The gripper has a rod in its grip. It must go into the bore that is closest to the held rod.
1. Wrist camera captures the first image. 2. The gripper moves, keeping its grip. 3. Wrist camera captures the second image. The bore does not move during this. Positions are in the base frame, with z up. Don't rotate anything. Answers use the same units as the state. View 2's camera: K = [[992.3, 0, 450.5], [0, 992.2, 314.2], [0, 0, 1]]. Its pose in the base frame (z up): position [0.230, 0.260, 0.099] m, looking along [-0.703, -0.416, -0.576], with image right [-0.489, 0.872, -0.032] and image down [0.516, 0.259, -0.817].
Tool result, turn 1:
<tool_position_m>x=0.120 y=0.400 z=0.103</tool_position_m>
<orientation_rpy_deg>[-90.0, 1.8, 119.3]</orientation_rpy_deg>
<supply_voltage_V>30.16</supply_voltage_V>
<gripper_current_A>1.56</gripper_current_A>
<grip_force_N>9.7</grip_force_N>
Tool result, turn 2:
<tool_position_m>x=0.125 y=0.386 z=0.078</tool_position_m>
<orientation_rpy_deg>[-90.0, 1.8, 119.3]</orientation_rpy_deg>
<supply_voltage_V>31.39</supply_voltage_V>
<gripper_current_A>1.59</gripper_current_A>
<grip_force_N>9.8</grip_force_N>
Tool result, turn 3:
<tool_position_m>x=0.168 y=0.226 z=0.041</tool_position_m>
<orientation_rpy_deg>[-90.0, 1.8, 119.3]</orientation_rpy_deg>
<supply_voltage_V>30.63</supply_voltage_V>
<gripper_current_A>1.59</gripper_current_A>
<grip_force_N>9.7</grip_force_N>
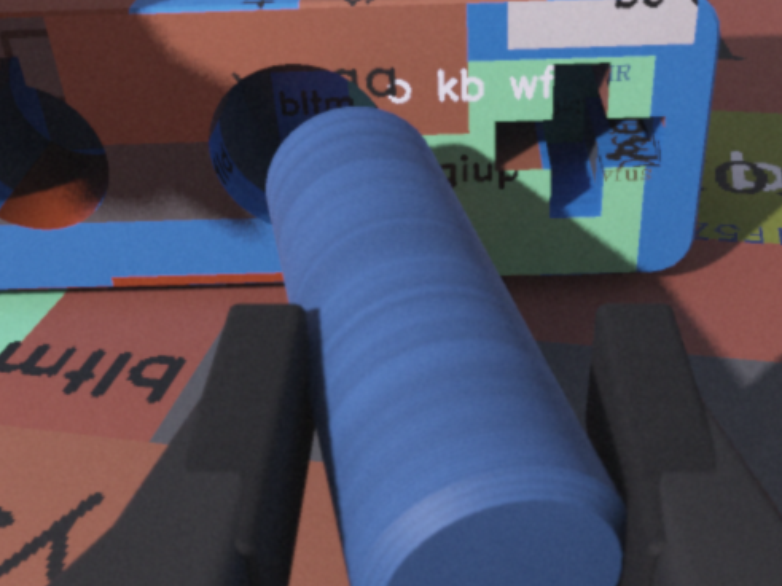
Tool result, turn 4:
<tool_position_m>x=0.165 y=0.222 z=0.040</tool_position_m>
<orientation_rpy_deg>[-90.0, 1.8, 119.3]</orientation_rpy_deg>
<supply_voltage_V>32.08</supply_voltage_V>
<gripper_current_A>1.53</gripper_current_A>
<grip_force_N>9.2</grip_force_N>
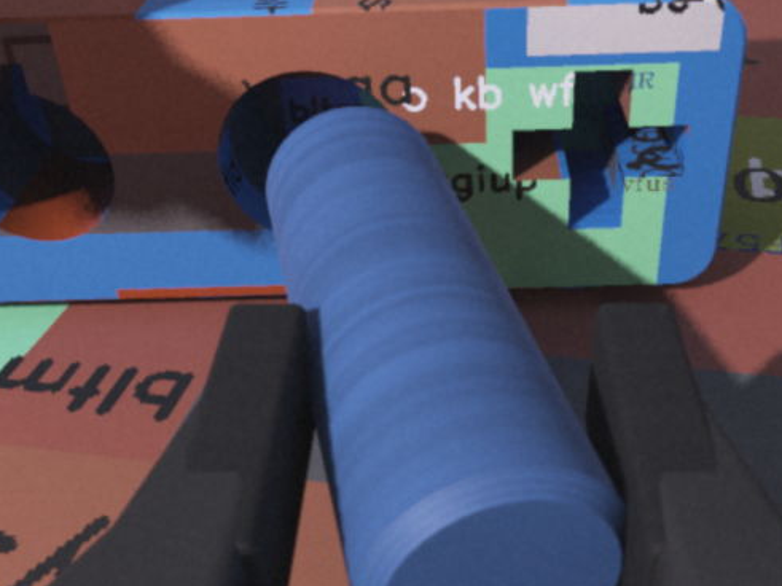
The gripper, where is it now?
x=0.165 y=0.222 z=0.040
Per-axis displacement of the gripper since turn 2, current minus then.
x=0.040 y=-0.164 z=-0.038
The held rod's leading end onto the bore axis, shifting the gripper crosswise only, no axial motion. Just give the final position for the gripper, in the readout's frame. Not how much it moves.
x=0.168 y=0.217 z=0.039
